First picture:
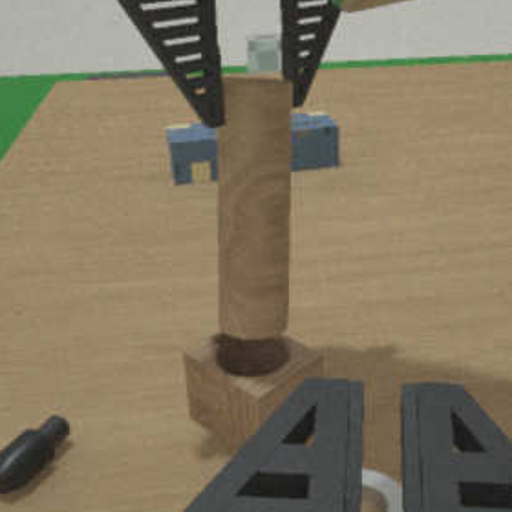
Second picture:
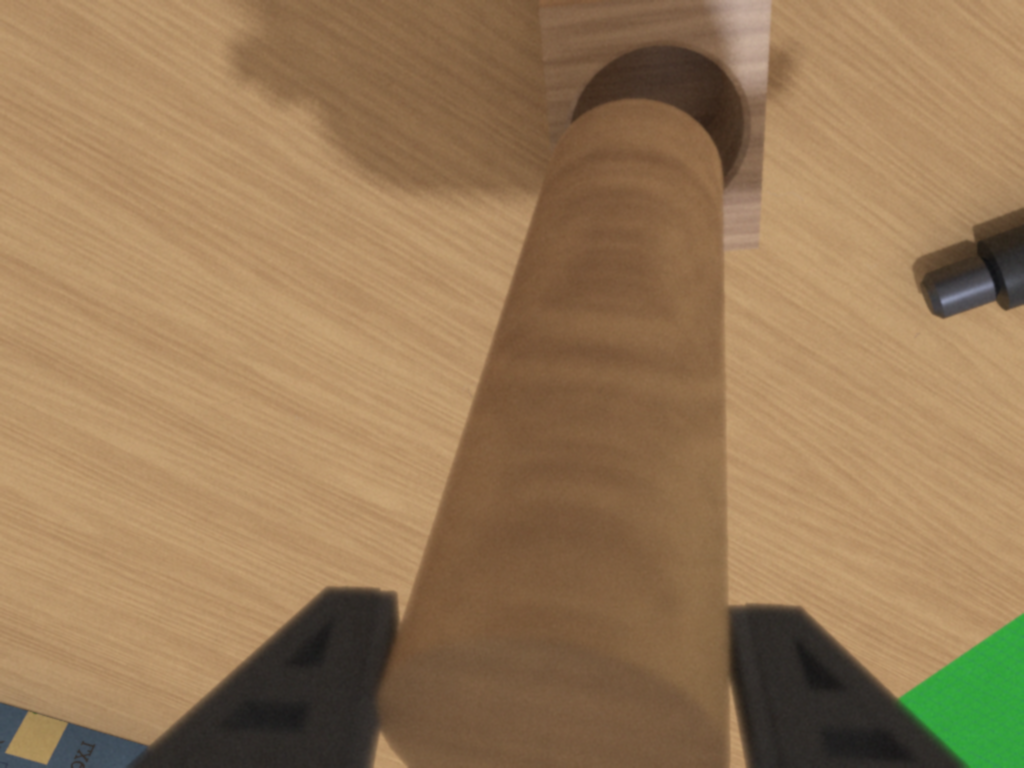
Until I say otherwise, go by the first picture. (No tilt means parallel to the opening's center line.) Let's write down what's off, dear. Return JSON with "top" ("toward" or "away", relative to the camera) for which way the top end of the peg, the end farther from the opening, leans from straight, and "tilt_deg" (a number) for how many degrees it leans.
{"top": "away", "tilt_deg": 8.4}

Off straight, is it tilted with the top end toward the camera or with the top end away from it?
Top away

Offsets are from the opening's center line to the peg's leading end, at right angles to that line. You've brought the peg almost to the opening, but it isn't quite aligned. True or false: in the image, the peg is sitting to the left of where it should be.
False

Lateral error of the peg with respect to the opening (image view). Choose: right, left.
Right

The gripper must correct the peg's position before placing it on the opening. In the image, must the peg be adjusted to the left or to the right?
To the left

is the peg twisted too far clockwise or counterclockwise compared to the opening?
clockwise

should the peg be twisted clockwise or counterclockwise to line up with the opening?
counterclockwise

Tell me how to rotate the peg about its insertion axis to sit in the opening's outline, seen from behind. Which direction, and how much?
Counterclockwise, 6.8 degrees

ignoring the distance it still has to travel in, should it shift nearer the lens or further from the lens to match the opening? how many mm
nearer the lens, 6.1 mm

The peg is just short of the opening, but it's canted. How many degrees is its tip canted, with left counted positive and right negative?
+3.4°
